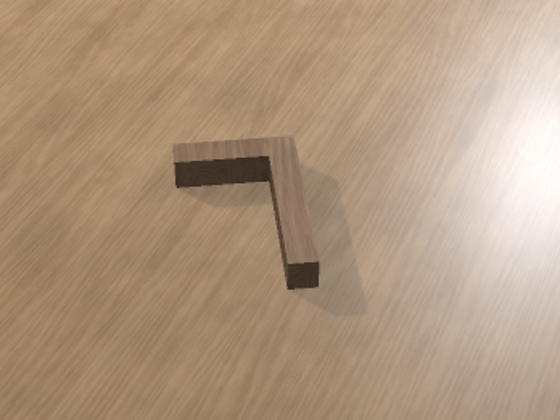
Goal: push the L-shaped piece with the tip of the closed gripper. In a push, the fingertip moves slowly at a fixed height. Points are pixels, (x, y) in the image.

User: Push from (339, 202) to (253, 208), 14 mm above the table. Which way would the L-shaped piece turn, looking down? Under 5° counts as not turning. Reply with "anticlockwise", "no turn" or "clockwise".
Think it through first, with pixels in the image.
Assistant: In the image, it goes mostly left.
The center of mass is at (266, 192).
The push's line passes below the center of mass.
Pushing left, below the center of mass, turns it clockwise.
Answer: clockwise
